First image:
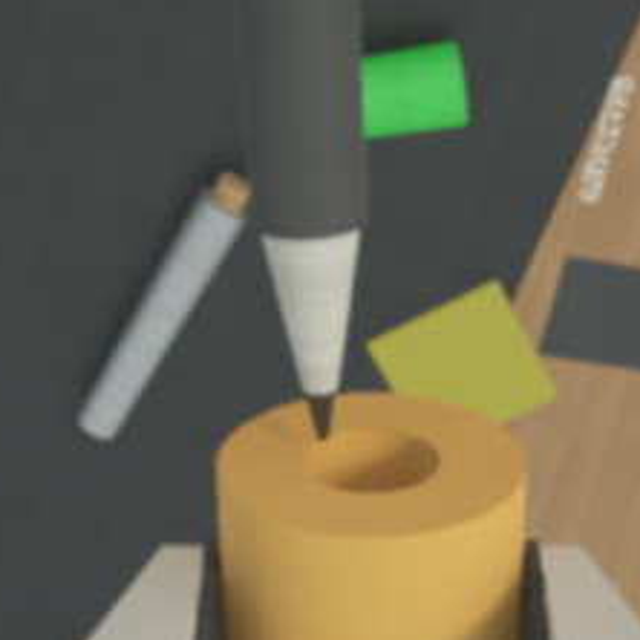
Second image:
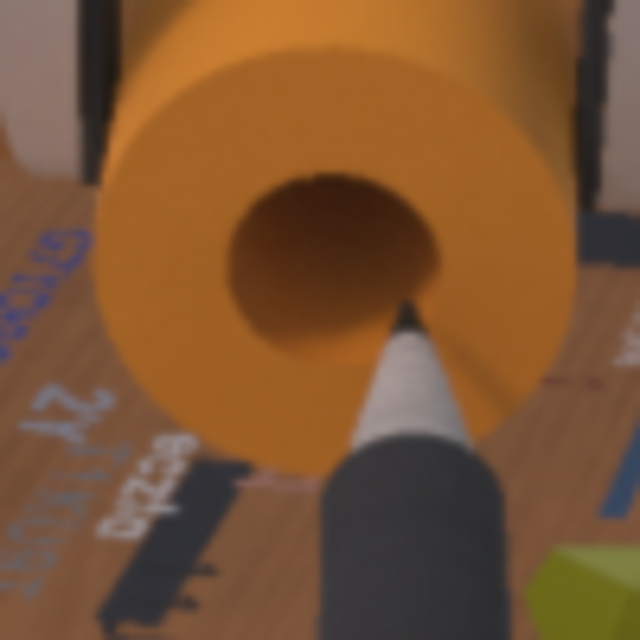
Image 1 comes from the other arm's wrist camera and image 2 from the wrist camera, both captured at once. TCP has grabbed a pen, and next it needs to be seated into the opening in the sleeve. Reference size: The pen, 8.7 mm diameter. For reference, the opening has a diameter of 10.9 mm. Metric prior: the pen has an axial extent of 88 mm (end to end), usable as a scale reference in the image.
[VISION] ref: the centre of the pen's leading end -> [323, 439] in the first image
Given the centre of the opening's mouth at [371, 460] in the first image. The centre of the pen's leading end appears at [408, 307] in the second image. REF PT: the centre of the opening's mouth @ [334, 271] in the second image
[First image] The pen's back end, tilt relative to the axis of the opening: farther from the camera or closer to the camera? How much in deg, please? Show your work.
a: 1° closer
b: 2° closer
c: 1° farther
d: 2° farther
If it were straight, the pen would be seen about 63° from end-on
It's seen about 65° from end-on
Its back end leans 65 - 63 = 2° farther from the camera, so its leading end points closer to the camera
So: d
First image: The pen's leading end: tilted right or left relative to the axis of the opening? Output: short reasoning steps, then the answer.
Leading end at [323, 439]
30 mm back along its center line: [300, 59]
If it were straight, that would be at [316, 62]
The difference has a component of 16.5 px left
At about 14.08 px/mm, that's 16.5 / 14.08 = 1.2 mm
Its back end leans asin(1.2 / 30) = 2° that way, so its leading end points right
So: Right
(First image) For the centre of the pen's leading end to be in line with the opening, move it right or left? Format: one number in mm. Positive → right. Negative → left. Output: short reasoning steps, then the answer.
Leading end at [323, 439], opening at [371, 460]
Gap along the axis ≈ 1.2 mm
Pushed straight in, it lands at [323, 453]
Its miss has a component of 47.8 px left
Scale that way ≈ 12.7 px/mm
Offset = 47.8 / 12.7 = 3.8 mm
So: 3.8
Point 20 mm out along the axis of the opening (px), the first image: [370, 218]
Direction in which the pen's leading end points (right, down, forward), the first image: [0.04, 0.90, 0.43]
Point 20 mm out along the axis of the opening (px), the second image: [316, 485]
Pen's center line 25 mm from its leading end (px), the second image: [414, 599]
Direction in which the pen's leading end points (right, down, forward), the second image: [-0.03, -0.68, 0.73]
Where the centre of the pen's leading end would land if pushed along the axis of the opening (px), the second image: [408, 295]
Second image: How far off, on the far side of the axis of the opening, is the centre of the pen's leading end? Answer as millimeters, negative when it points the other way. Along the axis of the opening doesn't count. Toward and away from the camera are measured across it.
1.0
